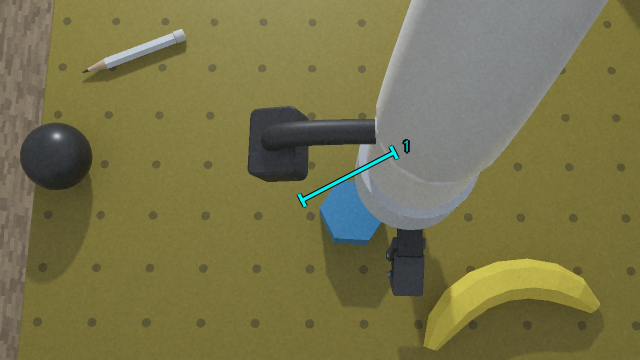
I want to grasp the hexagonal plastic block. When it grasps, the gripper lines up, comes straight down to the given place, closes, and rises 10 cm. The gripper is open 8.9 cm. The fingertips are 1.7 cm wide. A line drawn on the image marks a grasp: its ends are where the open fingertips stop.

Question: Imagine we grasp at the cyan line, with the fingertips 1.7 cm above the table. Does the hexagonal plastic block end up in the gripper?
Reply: No.

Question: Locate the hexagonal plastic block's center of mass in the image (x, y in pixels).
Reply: [352, 213]
